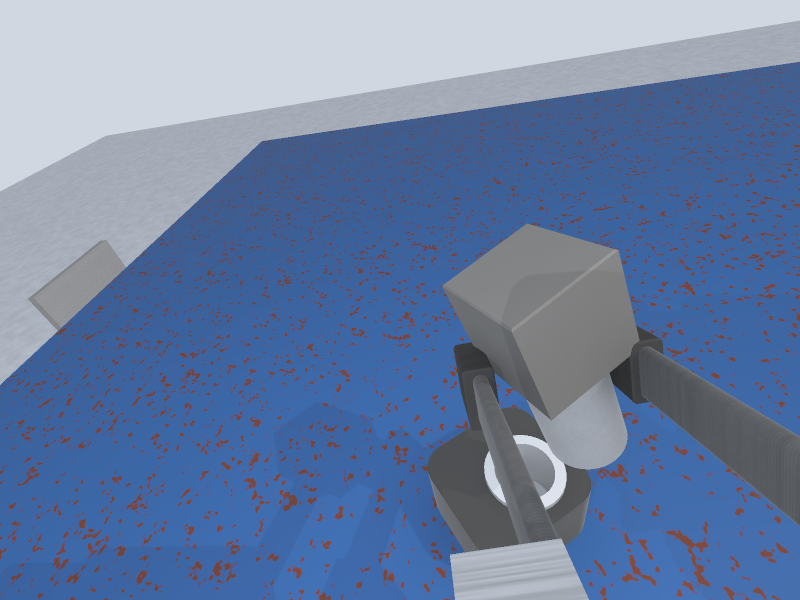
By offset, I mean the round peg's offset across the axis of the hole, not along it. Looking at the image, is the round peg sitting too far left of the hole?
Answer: No

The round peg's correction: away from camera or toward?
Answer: Away from the camera.

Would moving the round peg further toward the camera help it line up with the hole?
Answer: No

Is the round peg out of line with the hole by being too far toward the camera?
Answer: Yes

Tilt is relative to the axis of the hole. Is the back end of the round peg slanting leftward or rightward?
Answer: It slants leftward.
